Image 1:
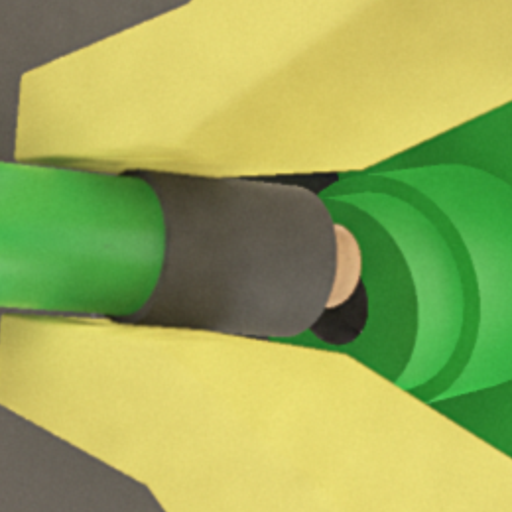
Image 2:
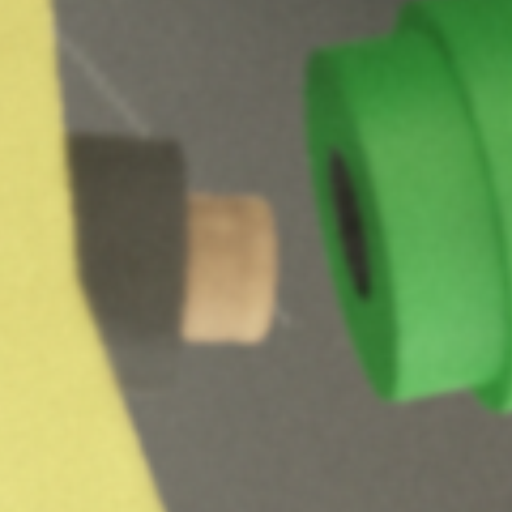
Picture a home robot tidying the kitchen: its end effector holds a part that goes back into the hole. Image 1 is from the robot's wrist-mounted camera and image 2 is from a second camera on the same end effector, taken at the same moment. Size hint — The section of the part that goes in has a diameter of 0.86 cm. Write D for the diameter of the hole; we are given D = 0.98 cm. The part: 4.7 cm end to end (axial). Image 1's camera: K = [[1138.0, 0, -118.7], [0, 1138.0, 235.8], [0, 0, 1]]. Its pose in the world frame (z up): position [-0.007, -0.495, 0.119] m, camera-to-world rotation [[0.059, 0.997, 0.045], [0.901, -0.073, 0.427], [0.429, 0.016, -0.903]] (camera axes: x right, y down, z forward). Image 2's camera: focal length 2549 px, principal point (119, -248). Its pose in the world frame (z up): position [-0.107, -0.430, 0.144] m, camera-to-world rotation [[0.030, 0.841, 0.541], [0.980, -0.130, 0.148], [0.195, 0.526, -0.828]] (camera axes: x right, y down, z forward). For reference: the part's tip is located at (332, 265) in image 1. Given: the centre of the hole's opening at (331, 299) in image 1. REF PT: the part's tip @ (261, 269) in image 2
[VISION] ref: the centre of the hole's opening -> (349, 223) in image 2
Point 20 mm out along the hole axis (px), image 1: (192, 327)
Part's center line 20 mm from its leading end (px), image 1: (164, 250)
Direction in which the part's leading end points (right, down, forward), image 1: [0.95, 0.09, 0.31]
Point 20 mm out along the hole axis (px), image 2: (47, 283)
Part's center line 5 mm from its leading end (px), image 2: (181, 265)
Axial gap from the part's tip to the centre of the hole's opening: 7.5 mm
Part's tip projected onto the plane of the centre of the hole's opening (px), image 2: (380, 245)
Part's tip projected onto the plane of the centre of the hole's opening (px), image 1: (383, 256)
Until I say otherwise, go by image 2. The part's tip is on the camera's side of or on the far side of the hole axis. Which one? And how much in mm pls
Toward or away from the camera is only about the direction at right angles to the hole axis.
9.0 mm to the camera's side
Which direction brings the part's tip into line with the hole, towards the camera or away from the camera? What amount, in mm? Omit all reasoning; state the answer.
9.0 mm away
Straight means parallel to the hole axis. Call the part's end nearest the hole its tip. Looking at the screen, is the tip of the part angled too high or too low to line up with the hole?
Too low
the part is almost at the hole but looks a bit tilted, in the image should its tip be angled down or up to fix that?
its tip should be angled up.
